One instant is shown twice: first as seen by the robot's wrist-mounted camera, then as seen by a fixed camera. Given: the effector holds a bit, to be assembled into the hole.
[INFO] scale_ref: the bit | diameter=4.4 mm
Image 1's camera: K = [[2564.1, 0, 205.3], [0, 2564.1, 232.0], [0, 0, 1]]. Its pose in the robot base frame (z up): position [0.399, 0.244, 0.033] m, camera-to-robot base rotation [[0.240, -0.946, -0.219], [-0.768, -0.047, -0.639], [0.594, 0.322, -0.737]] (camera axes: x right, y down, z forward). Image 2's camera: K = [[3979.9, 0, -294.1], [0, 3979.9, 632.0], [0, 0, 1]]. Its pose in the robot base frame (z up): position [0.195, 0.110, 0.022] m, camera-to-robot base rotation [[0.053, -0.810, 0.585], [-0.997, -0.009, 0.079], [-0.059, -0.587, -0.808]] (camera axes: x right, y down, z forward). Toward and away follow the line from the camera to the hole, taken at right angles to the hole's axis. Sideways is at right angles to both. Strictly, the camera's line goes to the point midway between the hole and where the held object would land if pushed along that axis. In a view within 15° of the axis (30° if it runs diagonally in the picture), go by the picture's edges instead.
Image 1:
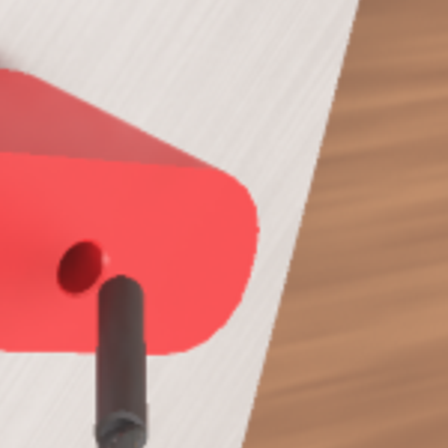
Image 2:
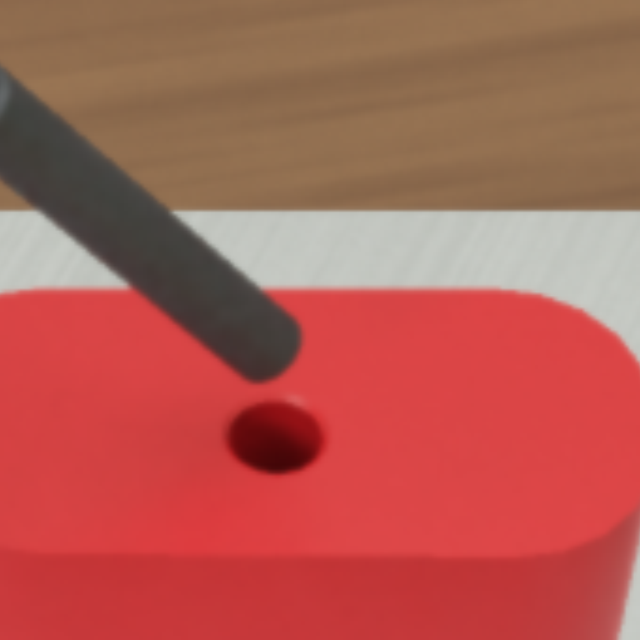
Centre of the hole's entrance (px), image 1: (82, 268)
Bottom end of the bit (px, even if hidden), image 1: (120, 295)
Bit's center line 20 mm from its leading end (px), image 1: (121, 385)
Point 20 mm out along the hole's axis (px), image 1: (206, 342)
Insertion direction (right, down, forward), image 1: [-0.59, -0.32, 0.74]
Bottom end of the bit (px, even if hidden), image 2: (271, 350)
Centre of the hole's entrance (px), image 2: (276, 433)
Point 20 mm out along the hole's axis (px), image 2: (297, 195)
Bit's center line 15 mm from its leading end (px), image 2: (128, 230)
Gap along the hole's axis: 7.4 mm
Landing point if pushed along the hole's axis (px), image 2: (264, 434)
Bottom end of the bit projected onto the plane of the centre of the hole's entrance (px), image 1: (77, 269)
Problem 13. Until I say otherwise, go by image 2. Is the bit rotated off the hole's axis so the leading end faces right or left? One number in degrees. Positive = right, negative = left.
32
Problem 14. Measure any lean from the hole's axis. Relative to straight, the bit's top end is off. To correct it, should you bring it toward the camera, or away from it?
away
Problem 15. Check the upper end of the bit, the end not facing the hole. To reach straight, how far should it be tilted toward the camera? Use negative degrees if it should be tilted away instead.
-13°
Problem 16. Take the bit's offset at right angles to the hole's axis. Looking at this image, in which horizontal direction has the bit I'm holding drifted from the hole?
To the left.
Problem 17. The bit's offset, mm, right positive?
-0.6 mm
